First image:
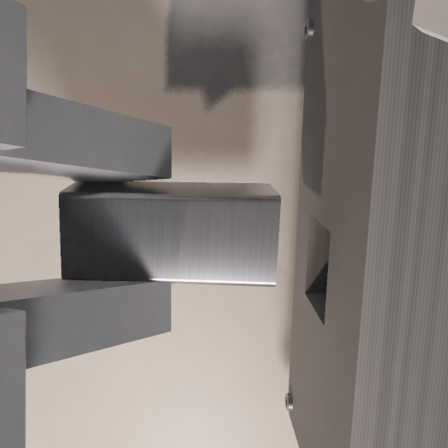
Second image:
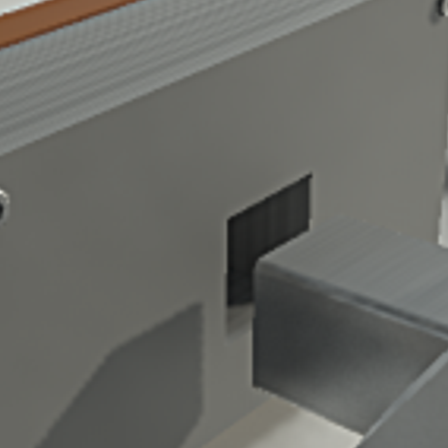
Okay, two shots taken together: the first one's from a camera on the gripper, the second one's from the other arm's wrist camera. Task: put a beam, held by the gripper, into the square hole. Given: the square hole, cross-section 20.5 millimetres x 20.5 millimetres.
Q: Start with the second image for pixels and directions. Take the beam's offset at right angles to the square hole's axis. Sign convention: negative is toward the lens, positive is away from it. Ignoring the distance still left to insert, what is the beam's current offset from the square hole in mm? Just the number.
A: -6.3
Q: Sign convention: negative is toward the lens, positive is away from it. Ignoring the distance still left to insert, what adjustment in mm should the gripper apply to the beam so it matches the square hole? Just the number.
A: 6.3
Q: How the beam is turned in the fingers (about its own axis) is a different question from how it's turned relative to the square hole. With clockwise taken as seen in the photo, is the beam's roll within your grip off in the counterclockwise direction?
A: No
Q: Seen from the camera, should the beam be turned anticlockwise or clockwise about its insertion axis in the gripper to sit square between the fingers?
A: Anticlockwise
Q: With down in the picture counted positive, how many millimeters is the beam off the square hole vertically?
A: 4.3 mm
